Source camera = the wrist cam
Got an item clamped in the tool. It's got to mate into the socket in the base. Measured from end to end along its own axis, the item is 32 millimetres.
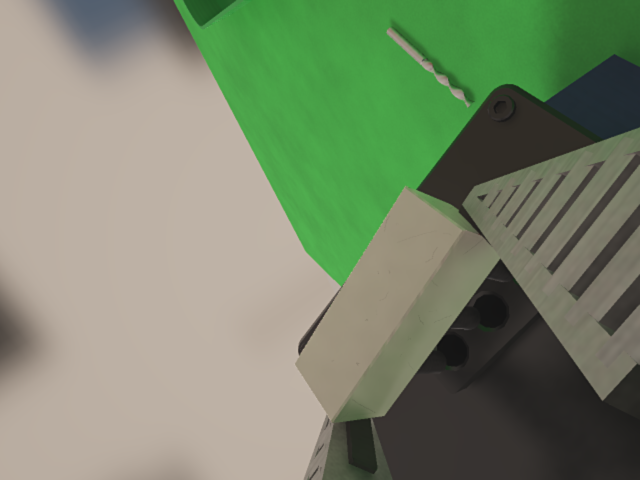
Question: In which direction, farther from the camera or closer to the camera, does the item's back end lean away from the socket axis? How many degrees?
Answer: 5 degrees farther
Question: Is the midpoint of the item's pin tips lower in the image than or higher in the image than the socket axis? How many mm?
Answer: 0.6 mm lower
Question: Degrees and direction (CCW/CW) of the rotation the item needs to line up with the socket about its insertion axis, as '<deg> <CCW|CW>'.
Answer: 7 CW
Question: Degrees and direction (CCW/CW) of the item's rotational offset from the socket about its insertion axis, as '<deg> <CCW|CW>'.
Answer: 7 CCW
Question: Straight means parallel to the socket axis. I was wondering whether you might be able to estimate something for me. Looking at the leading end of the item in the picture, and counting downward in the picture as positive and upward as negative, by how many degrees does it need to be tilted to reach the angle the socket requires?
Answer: -8°
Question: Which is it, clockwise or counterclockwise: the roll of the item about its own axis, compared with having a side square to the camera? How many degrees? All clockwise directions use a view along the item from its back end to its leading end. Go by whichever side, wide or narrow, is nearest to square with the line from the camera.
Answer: 34 degrees clockwise
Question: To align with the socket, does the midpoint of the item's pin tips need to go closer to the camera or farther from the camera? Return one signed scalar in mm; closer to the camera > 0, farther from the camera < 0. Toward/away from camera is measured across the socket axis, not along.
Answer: +3.3
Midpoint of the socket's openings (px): x=488, y=311
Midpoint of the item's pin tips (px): x=469, y=317
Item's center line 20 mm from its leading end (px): x=412, y=311
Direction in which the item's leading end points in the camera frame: [0.72, 0.17, 0.68]
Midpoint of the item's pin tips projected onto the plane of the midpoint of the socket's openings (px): x=473, y=317
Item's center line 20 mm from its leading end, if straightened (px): x=424, y=326
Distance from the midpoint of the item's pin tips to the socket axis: 3.4 mm
